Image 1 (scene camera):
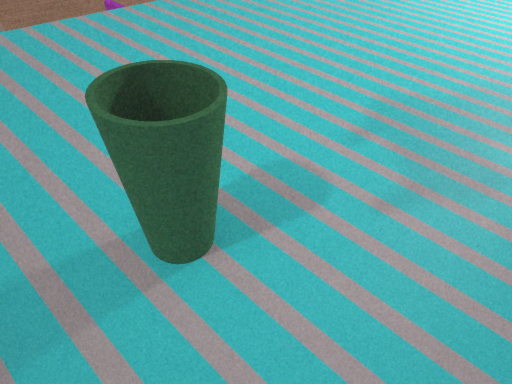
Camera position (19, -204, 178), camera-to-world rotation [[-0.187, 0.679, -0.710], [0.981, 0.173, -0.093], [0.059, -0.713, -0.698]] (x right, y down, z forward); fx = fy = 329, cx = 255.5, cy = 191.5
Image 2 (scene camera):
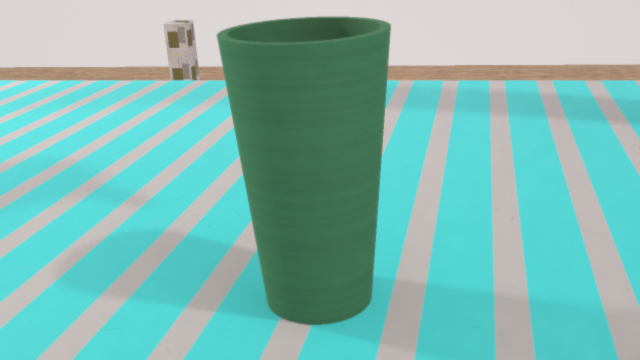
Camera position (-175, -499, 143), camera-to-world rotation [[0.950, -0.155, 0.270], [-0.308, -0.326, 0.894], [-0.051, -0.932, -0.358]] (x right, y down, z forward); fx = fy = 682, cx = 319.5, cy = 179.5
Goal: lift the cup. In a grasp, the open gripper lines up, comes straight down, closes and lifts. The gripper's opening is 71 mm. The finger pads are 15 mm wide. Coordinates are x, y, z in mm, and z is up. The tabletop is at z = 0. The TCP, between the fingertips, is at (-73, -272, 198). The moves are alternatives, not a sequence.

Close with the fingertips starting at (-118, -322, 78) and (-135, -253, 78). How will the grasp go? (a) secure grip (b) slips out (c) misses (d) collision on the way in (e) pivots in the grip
d

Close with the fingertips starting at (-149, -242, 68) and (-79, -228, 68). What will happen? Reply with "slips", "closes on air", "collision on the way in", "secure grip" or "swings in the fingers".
slips

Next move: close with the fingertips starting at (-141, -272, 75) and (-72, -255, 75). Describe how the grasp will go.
It's held firmly, and lifts cleanly.
